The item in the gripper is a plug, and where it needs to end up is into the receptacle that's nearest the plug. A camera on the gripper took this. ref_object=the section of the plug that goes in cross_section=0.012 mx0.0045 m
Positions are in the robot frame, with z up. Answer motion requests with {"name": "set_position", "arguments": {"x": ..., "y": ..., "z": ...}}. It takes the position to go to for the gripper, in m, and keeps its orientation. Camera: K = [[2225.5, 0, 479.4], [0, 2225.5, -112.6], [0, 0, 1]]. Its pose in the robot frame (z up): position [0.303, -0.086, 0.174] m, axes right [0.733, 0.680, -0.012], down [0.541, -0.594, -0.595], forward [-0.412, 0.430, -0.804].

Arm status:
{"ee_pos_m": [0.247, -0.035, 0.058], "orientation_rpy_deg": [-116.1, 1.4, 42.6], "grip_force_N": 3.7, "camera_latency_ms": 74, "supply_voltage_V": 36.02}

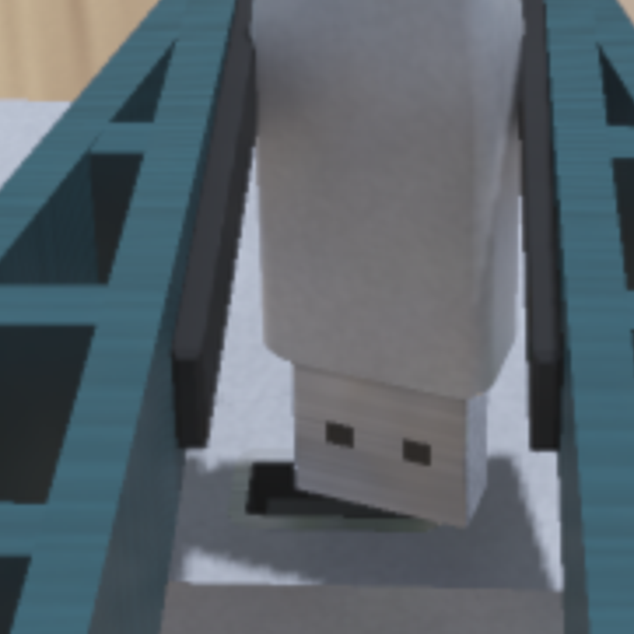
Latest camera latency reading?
74 ms
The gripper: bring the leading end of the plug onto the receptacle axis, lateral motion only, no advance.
{"name": "set_position", "arguments": {"x": 0.243, "y": -0.036, "z": 0.057}}
